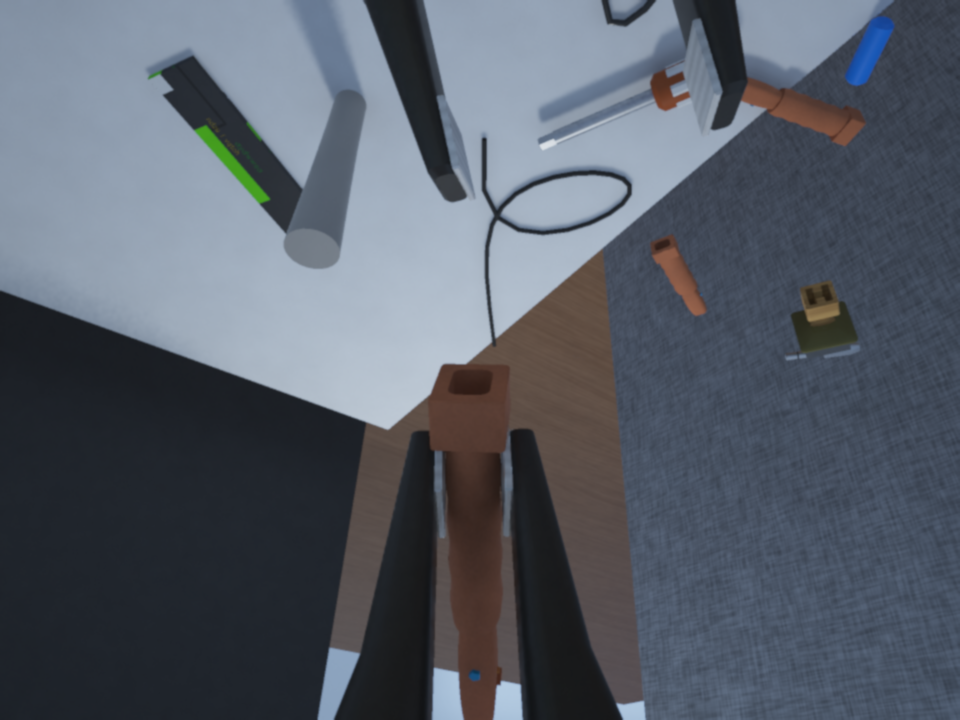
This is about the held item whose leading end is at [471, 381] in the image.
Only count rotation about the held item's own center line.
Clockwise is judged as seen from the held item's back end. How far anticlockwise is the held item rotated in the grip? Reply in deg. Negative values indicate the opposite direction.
+7
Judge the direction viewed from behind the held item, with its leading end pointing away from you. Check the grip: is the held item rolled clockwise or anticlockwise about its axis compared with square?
Anticlockwise
